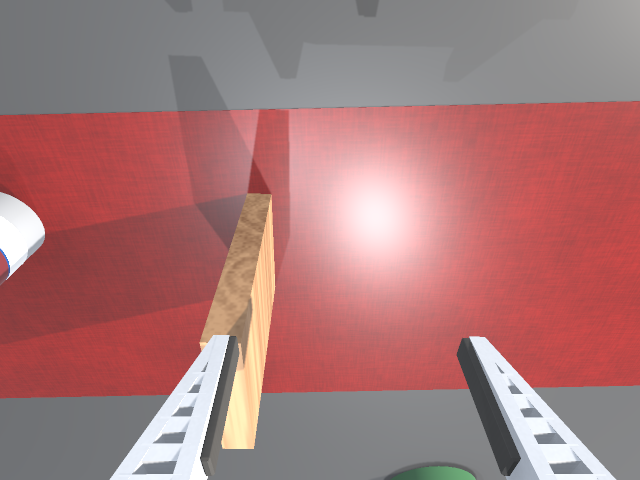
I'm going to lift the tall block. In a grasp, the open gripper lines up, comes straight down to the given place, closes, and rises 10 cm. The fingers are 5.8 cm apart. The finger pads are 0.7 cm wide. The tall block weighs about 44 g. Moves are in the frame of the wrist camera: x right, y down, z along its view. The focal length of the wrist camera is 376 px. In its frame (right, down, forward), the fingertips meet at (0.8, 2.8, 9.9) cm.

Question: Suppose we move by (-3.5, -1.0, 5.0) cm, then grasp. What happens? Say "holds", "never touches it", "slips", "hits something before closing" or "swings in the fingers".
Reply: holds

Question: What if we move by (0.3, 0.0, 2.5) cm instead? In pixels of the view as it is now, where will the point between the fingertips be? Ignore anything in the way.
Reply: (352, 323)

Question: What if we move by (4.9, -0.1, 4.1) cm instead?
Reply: (472, 312)

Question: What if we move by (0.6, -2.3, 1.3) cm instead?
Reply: (367, 253)

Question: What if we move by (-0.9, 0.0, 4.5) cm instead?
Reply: (316, 312)
